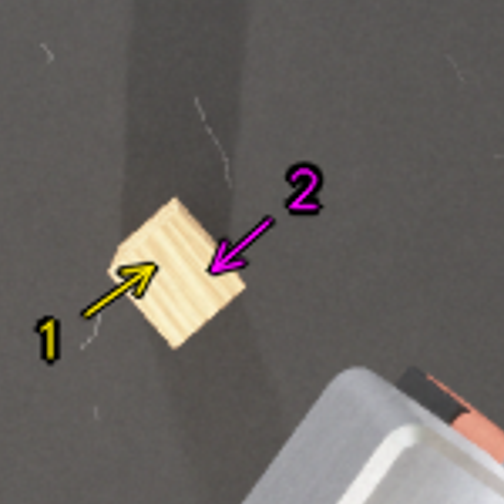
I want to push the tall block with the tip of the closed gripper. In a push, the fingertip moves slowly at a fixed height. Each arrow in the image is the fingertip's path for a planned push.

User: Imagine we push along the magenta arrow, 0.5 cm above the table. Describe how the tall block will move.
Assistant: It slides, and turns clockwise by about 30° (seen from above).
